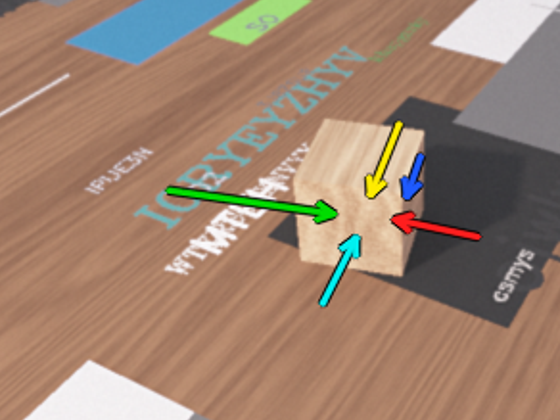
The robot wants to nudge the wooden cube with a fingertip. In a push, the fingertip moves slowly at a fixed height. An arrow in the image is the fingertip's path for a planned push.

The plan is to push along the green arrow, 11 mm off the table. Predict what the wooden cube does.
It slides, and turns counterclockwise by about 20° (seen from above).
